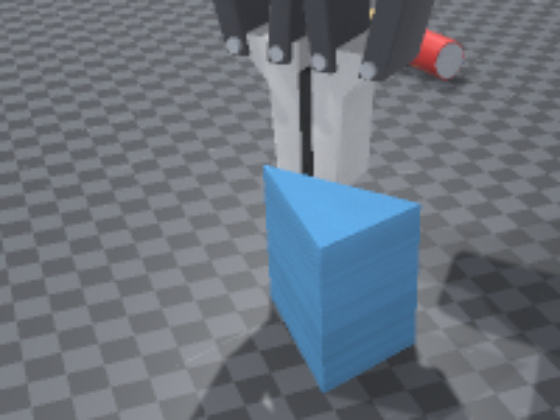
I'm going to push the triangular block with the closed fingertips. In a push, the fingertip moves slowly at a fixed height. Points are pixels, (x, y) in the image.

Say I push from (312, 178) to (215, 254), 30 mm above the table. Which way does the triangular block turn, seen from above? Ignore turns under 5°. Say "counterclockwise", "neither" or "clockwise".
counterclockwise
